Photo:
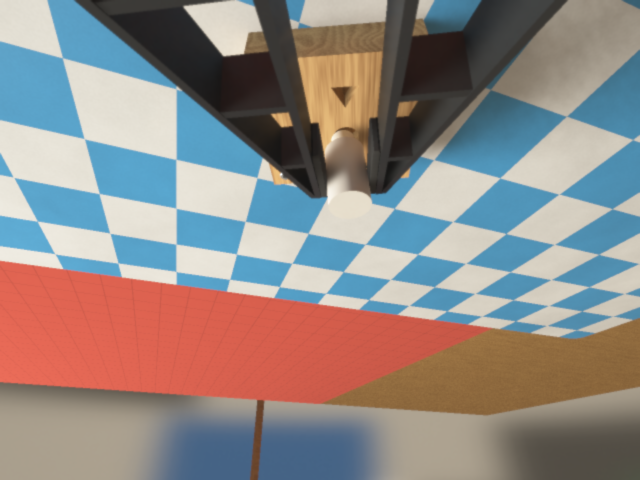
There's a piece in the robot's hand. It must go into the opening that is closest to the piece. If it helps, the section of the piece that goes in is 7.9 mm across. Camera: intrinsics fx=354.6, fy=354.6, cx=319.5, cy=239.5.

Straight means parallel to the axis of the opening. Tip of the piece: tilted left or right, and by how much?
Left by 2°

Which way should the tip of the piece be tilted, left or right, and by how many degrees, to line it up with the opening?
Right, 2 degrees

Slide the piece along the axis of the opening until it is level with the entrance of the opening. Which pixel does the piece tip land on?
[342, 136]

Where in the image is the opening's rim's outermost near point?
[345, 127]

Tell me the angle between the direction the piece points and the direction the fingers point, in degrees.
72°

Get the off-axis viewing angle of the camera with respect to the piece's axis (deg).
40°

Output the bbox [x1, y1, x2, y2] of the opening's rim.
[333, 127, 358, 147]

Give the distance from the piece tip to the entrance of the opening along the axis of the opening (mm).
1.4 mm

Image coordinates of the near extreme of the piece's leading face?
[342, 129]

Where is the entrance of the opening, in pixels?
[345, 137]

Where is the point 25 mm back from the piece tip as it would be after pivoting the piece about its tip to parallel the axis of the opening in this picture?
[345, 193]

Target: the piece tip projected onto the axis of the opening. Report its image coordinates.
[346, 140]

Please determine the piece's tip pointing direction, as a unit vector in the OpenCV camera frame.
[-0.04, -0.83, 0.56]

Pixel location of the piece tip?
[342, 138]
